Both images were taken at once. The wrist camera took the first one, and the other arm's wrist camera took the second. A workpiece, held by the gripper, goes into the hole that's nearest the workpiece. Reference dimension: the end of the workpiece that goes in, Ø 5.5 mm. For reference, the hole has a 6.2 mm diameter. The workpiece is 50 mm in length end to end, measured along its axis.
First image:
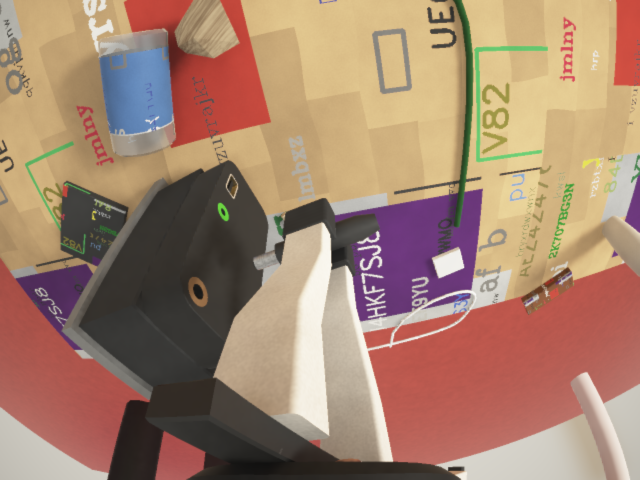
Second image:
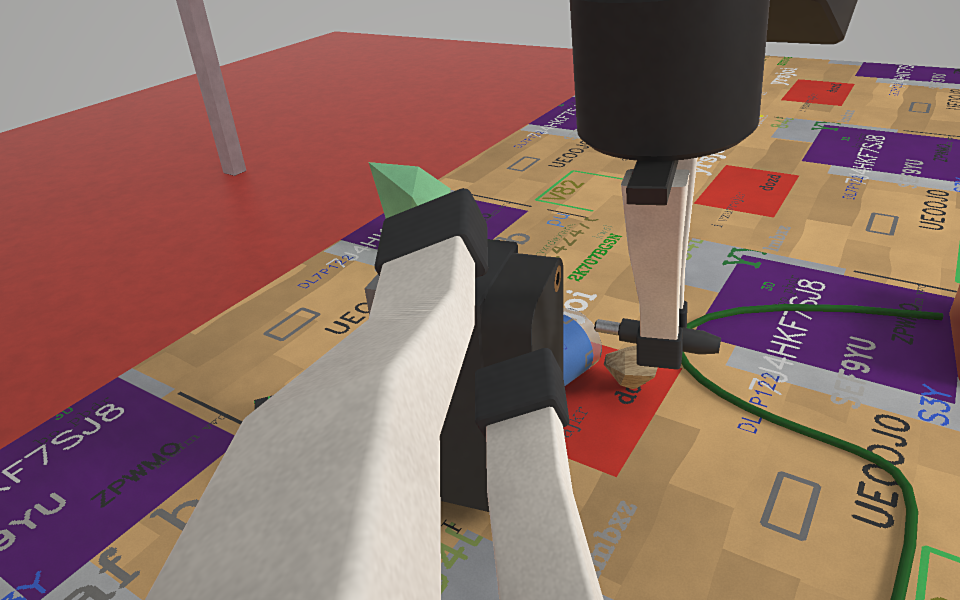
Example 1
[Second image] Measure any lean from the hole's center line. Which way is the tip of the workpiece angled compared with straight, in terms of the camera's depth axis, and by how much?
Away from the camera, 2°

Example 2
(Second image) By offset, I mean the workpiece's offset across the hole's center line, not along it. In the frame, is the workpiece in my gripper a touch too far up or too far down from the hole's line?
down

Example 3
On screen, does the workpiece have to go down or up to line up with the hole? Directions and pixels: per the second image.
Up

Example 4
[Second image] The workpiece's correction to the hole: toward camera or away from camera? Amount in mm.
Toward camera, 2 mm.
